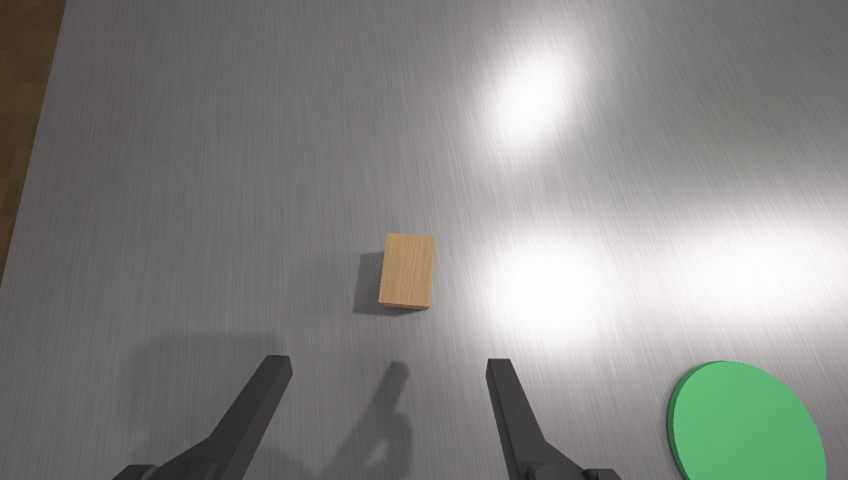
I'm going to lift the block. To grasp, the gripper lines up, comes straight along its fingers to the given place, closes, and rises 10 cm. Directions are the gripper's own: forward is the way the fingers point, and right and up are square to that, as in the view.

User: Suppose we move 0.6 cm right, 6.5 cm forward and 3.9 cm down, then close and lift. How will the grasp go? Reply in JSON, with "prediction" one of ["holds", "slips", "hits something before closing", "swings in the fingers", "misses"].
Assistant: {"prediction": "misses"}

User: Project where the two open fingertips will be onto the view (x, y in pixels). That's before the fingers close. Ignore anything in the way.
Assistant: (353, 327) and (468, 329)

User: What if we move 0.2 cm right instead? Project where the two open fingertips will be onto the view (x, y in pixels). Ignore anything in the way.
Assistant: (297, 365) and (492, 368)

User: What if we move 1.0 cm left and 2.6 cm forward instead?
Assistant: (293, 317) and (453, 320)

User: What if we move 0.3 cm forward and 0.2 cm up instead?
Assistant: (294, 353) and (485, 356)

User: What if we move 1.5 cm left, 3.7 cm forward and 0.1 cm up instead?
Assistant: (290, 301) and (440, 304)

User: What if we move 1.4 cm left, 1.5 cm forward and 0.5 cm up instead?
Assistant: (269, 325) and (446, 328)

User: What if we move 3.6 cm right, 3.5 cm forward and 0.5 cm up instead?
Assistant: (397, 298) and (548, 301)
